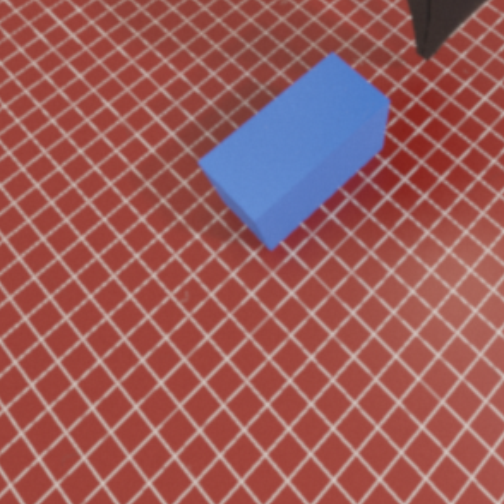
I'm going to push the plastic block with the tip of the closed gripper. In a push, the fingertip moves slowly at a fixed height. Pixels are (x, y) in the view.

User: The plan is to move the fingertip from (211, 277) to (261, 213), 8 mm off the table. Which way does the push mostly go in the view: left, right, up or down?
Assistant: up

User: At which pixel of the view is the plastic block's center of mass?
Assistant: (300, 154)

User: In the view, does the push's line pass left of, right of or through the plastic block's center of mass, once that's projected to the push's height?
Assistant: Through it

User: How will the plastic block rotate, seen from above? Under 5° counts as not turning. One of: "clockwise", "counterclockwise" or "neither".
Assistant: neither
